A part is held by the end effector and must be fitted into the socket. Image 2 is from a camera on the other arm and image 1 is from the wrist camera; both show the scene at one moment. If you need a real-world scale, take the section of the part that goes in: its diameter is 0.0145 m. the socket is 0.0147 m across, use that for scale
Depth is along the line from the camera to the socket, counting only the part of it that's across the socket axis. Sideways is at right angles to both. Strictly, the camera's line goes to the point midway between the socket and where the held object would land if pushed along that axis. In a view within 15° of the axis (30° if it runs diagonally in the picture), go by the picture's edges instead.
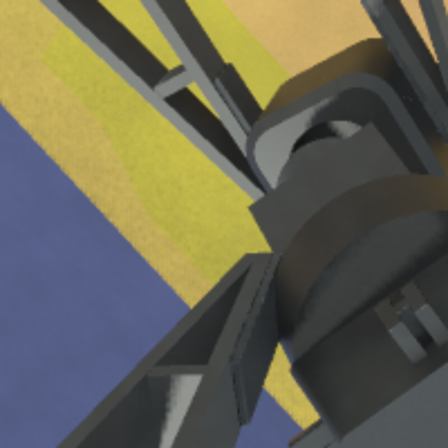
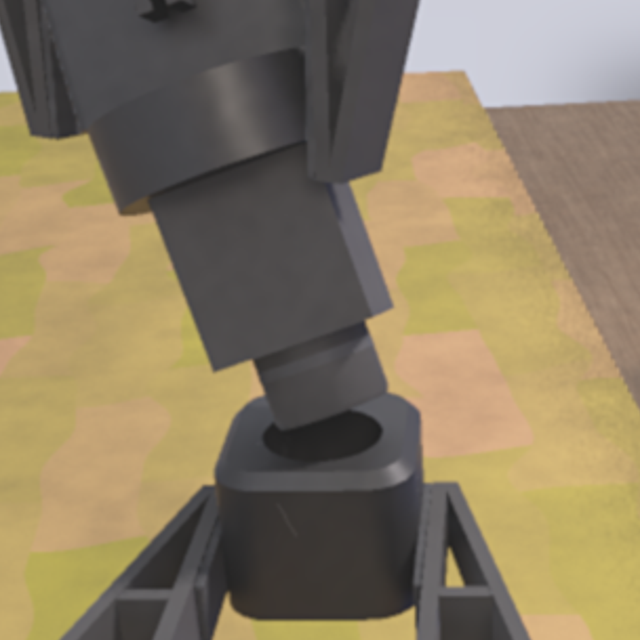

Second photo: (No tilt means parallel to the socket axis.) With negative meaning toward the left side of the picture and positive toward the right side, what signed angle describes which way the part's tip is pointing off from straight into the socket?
+16°
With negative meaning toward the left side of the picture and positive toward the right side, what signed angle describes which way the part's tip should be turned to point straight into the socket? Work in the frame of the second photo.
-16°
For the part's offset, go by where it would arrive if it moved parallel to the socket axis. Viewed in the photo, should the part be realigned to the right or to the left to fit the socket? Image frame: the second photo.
Left
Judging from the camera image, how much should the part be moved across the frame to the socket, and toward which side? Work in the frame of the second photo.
2 mm toward the left
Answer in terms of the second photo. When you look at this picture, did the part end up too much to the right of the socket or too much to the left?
right
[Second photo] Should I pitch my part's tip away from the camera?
Yes.
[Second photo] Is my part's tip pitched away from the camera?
No.
